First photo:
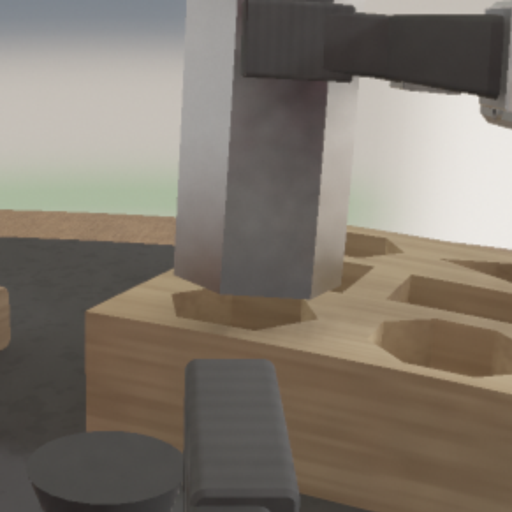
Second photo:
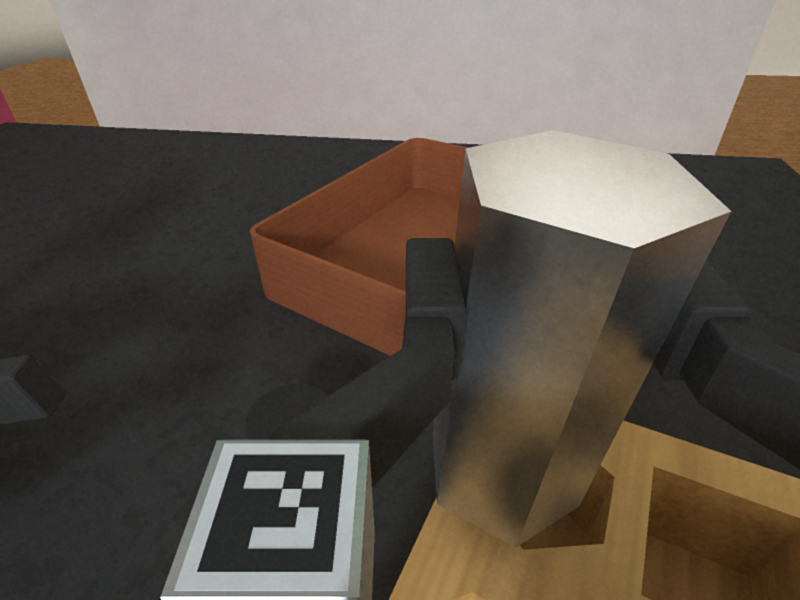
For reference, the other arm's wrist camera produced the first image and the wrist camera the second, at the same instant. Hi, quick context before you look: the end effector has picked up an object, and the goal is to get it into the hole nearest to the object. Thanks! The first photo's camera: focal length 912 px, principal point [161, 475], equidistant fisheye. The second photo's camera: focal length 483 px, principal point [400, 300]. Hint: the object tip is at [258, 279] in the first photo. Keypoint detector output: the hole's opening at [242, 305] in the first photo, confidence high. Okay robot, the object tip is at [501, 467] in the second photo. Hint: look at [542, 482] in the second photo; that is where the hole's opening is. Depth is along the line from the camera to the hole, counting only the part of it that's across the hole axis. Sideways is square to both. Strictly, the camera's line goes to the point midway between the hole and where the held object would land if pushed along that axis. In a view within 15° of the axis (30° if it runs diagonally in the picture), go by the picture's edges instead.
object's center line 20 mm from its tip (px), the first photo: [264, 198]
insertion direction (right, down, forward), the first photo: [-0.02, 0.89, 0.46]
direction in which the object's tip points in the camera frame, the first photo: [-0.04, 0.91, 0.42]
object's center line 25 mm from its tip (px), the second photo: [518, 408]
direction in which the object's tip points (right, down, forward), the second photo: [-0.03, 0.78, 0.63]
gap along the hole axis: 10.7 mm
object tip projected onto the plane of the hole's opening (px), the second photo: [497, 489]
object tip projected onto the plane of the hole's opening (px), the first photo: [255, 321]

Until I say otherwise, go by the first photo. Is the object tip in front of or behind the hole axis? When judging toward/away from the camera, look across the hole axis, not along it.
in front

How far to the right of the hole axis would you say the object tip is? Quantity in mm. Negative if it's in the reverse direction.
3.5

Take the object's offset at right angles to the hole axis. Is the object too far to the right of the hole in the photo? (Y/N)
Y

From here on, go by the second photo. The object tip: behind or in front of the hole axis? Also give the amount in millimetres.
7.2 mm in front

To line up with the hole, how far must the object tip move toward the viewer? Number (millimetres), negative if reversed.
-7.2
